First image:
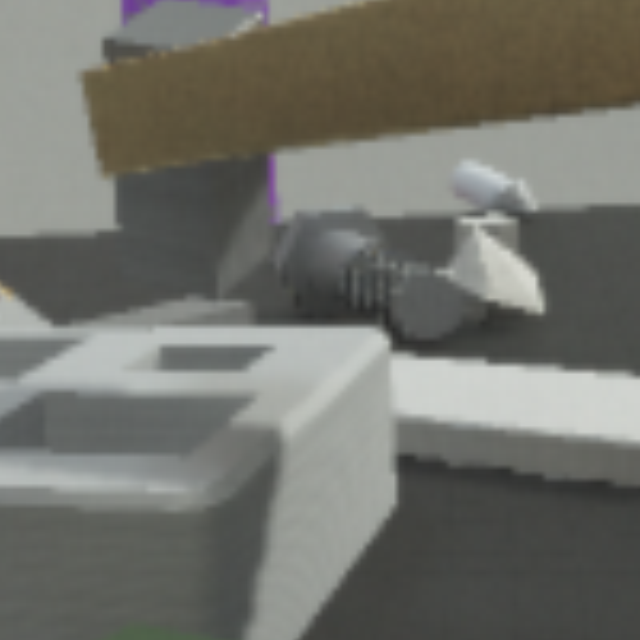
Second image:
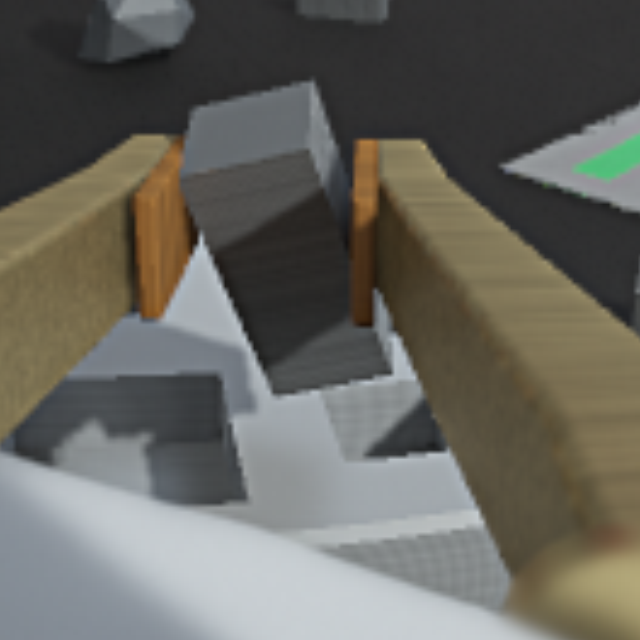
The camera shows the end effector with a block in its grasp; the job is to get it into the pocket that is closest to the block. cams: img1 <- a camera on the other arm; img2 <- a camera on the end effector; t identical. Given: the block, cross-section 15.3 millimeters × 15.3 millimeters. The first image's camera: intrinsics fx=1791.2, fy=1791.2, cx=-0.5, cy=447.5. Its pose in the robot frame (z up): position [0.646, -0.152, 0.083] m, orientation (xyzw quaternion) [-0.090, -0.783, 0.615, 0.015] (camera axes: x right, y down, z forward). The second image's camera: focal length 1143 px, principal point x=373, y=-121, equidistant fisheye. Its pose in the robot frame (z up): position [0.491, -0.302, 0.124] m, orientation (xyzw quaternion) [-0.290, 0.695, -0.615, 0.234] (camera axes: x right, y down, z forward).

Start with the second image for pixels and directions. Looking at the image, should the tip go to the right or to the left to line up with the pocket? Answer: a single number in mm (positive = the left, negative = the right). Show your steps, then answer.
Tip at x=333, y=347, pocket at x=397, y=417
Gap along the axis ≈ 15.1 mm
Pushed straight in, it lands at x=331, y=438
Its miss has a component of 64.4 px to the left
Scale that way ≈ 7.32 px/mm
Offset = 64.4 / 7.32 = 8.8 mm
Answer: -8.8

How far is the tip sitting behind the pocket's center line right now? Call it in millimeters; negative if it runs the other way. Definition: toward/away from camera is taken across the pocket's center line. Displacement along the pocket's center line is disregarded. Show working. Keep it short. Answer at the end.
The second image: tip at x=333, y=347, pocket at x=397, y=417
The first image: tip at x=196, y=266, pocket at x=200, y=357
Let g be the gap along the axis, d the offset away from the second image's camera, and s the offset to the right in the second image
s ≈ -8.8 mm
In the second image it looks 8.9 mm out along the axis: 0.82 g + 0.57 d + 0.02 s = 8.9
In the first image it looks 0.2 mm across the axis (right is positive): -0.84 d + 0.54 s = 0.2
Solving: g = 15.2 mm, d = -5.9 mm
Answer: -5.9

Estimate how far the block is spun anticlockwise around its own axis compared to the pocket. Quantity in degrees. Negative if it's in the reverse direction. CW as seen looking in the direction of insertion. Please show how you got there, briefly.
Across its tip, its midline runs from x=277, y=358 to x=391, y=335
Matched to the pocket, that would run from x=278, y=366 to x=389, y=326
So it's rolled about 13° clockwise
Answer: -13

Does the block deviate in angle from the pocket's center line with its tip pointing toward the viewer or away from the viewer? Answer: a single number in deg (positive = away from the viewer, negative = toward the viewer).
+12
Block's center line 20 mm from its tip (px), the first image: x=190, y=135
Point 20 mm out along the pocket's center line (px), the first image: x=192, y=222
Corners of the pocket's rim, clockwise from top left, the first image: x=119, y=370, x=160, y=344, x=278, y=344, x=243, y=371
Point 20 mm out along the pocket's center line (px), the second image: x=403, y=296
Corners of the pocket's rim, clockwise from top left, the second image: x=318, y=388, x=442, y=376, x=481, y=446, x=345, y=462
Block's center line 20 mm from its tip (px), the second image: x=287, y=231
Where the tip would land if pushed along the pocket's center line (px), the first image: x=202, y=372
